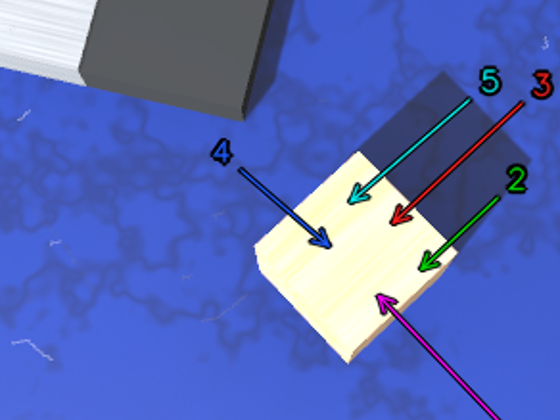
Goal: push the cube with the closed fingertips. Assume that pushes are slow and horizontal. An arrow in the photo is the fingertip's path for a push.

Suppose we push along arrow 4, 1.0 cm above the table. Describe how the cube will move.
It slides along with almost no turn.
